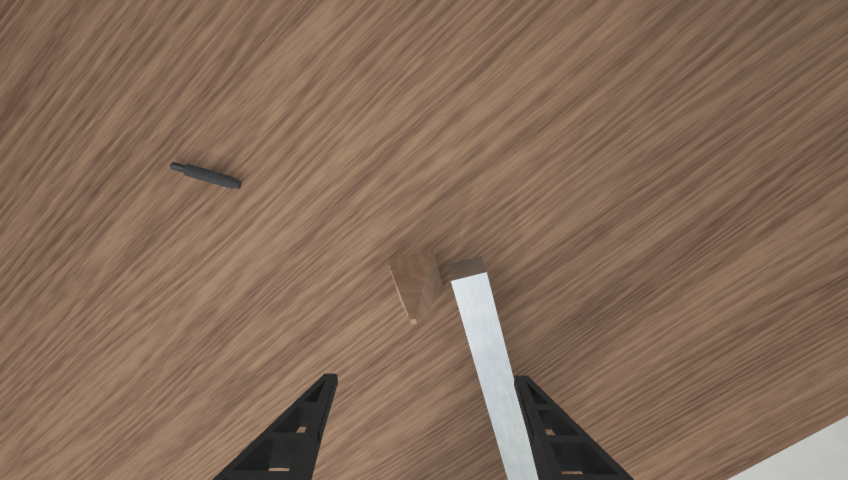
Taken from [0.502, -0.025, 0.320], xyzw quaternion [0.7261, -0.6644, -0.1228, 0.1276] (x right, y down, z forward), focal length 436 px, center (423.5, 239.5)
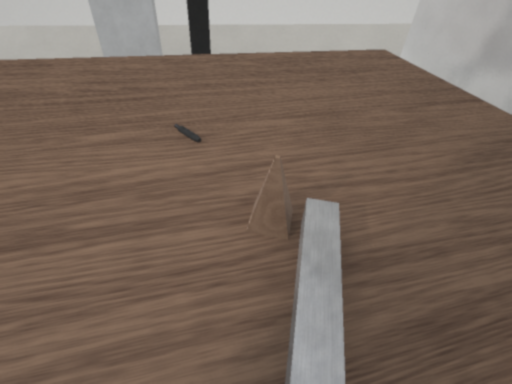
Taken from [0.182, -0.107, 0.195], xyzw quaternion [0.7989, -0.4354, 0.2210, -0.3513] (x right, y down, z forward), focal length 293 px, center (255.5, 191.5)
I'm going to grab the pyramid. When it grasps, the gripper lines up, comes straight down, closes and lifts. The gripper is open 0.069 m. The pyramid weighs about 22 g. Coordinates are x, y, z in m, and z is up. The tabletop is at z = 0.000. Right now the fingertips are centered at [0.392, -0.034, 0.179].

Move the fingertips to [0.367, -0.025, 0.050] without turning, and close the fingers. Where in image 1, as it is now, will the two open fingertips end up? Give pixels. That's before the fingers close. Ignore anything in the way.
[360, 285] and [460, 286]

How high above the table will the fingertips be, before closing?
0.050 m

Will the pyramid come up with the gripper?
No

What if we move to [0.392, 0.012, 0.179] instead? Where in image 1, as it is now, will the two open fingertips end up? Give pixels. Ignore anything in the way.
[218, 369] and [395, 370]

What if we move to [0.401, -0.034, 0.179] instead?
[338, 357] and [518, 359]

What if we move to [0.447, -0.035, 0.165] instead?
[351, 235] and [534, 237]
